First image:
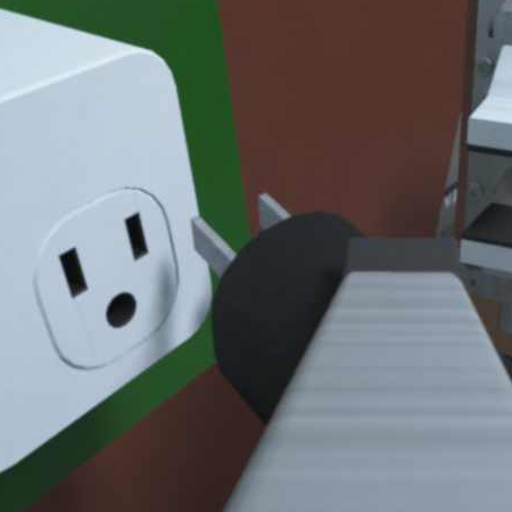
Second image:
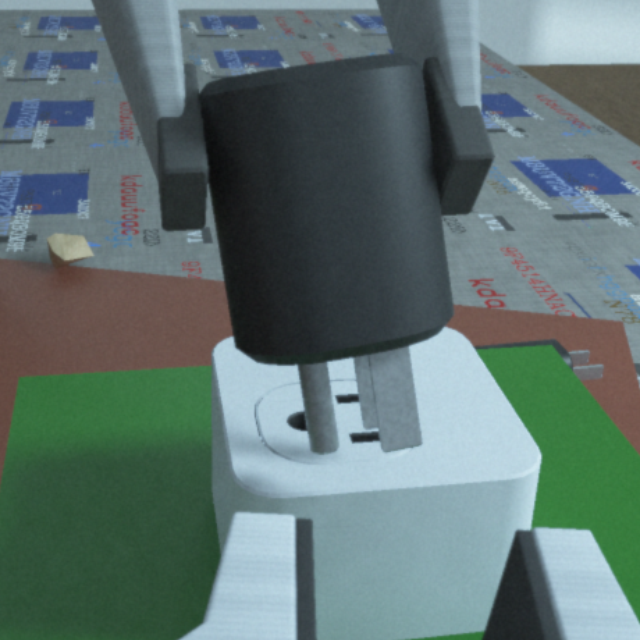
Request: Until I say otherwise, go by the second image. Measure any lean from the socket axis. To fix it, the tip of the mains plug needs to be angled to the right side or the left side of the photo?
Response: It needs to be angled to the left side.

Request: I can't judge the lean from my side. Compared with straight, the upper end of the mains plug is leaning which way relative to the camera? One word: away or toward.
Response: away

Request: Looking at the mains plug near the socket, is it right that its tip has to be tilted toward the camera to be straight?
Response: No

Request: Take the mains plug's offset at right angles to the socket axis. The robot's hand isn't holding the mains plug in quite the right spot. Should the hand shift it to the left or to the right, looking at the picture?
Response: It should shift it to the left.

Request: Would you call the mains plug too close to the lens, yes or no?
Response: Yes

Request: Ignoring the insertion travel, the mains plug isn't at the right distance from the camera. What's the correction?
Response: Move it farther from the camera.
